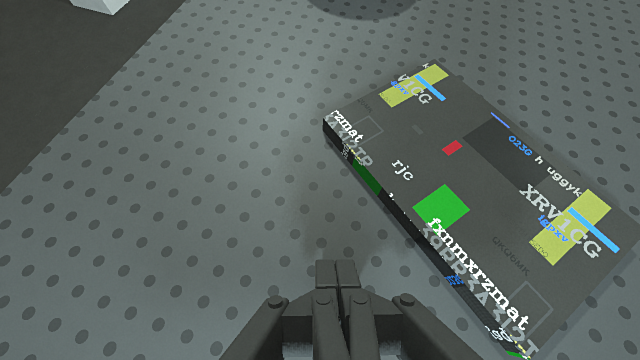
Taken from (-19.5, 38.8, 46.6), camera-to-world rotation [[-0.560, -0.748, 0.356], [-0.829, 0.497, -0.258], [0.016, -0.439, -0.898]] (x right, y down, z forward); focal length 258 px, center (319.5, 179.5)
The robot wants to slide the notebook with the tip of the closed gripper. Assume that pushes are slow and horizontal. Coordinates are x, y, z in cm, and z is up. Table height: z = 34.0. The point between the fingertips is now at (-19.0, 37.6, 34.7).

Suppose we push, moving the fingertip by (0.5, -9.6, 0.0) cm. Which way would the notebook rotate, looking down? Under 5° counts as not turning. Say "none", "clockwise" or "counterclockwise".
none
